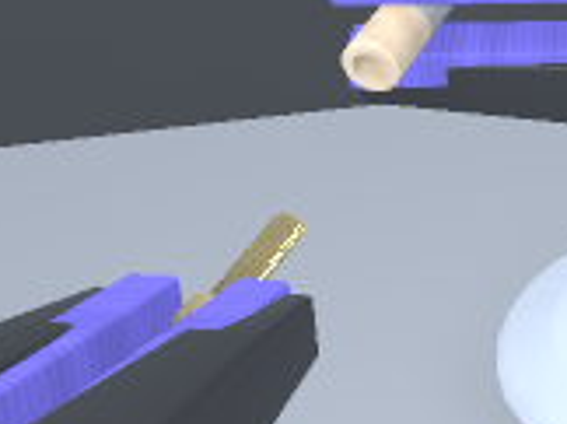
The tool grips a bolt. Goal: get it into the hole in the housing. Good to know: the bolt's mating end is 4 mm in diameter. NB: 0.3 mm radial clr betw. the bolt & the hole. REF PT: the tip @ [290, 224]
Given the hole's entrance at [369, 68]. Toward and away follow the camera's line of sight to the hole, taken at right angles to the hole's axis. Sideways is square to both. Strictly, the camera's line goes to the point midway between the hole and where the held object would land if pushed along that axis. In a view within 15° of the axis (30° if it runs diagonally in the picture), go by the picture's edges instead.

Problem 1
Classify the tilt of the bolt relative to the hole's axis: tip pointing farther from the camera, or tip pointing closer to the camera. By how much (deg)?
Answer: 6° closer
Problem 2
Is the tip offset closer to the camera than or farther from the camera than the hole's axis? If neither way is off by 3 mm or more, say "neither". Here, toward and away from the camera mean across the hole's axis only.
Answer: farther
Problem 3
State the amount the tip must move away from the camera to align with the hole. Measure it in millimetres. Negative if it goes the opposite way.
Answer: -4.5
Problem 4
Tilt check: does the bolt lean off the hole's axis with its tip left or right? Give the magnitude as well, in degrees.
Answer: 3° right
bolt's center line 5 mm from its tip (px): [267, 251]
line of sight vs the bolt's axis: 53°
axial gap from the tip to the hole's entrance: 27.1 mm
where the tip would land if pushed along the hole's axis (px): [378, 103]
